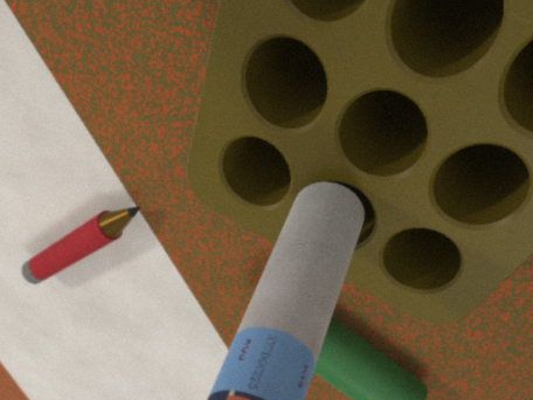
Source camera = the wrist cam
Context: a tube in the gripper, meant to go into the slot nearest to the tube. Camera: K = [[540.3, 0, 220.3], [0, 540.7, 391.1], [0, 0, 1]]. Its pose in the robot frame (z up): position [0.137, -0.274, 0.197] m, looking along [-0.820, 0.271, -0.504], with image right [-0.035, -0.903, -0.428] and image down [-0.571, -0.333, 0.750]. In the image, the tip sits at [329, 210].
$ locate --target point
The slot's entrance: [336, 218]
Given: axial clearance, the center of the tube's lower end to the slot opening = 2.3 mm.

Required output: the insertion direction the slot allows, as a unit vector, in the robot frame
[0.00, 0.00, -1.00]
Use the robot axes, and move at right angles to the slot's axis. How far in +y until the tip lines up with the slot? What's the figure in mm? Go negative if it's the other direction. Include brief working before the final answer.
Move right ≈ 3.1 mm, along [-0.29, -0.96, 0.00]
Move away from the camera ≈ 2.9 mm, along [-0.96, 0.29, 0.00]
y: 3.1 × -0.96 + 2.9 × 0.29 = -2.1 mm
Answer: -2.1
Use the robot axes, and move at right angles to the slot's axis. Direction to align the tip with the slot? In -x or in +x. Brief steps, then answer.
Move right ≈ 3.1 mm, along [-0.29, -0.96, 0.00]
Move away from the camera ≈ 2.9 mm, along [-0.96, 0.29, 0.00]
x: 3.1 × -0.29 + 2.9 × -0.96 = -3.7 mm
Answer: -x
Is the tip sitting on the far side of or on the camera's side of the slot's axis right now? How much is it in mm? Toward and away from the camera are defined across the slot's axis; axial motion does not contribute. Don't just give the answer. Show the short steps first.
Tip at [329, 210], slot at [336, 218]
Gap along the axis ≈ 2.3 mm
Pushed straight in, it lands at [331, 206]
Its miss has a component of 8.1 px towards the camera
Scale that way ≈ 2.77 px/mm
Offset = 8.1 / 2.77 = 2.9 mm
Answer: camera's side, 2.9 mm
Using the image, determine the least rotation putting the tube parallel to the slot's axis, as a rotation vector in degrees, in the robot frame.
[-5, 4, 0]
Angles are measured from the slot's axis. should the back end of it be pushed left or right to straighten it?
left
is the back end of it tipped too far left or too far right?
right
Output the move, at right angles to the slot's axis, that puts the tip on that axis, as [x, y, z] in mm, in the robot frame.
[-3.7, -2.1, 0.0]
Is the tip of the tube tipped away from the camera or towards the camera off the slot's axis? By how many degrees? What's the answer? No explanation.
towards, 2 degrees
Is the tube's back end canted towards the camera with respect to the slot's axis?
no
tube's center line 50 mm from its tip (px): [279, 338]
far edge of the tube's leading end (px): [317, 232]
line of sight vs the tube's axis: 41 degrees
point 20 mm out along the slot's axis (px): [314, 259]
